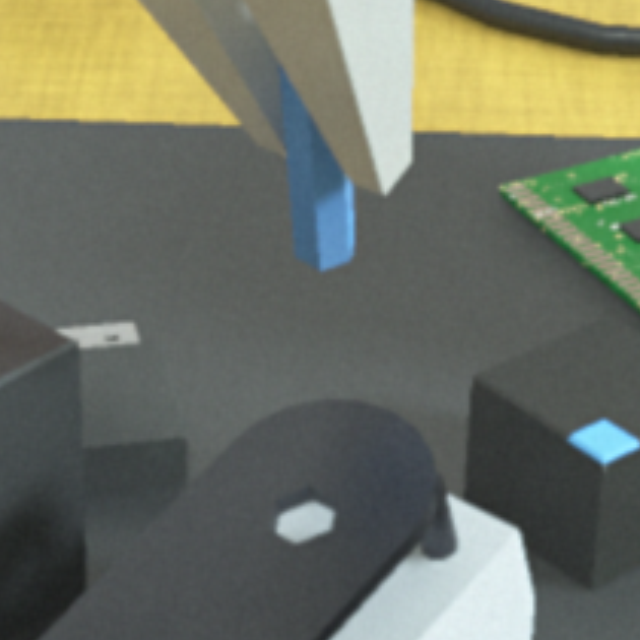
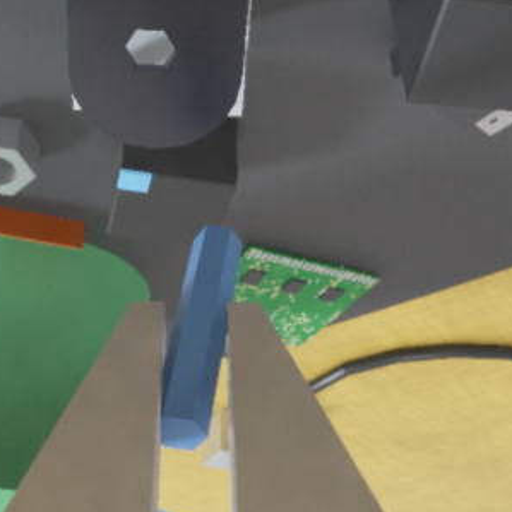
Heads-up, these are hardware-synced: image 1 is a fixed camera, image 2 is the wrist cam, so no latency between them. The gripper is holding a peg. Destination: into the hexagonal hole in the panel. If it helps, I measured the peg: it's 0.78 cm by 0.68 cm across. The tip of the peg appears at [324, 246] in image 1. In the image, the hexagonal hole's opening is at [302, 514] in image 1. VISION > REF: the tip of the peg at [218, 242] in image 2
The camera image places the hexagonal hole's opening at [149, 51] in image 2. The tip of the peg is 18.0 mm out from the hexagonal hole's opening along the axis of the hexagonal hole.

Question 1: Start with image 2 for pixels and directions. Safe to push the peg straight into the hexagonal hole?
Not yet. Tilt the peg's tail end 8.6 deg to the right and 2.5 deg nearer to the camera, pivoting on its tip. Twist it 2.1 deg clockwise, as seen from its tail end. Shift the peg 12.1 mm to the left and 24.6 mm nearer to the camera. Then slide it straight in.
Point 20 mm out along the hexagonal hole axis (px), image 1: [268, 405]
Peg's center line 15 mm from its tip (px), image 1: [318, 161]
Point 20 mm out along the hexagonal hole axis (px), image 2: [142, 113]
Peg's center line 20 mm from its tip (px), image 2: [199, 332]
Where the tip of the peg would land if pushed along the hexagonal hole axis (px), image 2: [216, 179]
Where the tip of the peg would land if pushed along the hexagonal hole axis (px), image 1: [351, 345]
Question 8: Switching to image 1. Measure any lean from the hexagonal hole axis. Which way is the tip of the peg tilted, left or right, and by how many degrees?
Left, 7.3 degrees
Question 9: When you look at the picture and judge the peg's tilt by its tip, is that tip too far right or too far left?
The tip is too far left.
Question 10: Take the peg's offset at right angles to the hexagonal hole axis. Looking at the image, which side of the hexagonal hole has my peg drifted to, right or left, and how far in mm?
Right, 11.7 mm
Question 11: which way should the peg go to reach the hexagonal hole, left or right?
left
